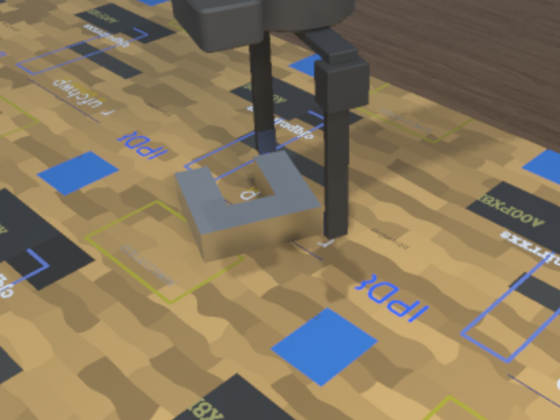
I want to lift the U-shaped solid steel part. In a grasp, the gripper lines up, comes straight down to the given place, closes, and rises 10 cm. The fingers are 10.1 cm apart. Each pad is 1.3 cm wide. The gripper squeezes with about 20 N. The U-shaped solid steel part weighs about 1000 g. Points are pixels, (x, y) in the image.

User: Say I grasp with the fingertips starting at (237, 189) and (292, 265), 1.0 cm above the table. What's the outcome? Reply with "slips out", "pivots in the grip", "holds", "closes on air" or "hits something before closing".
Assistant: holds
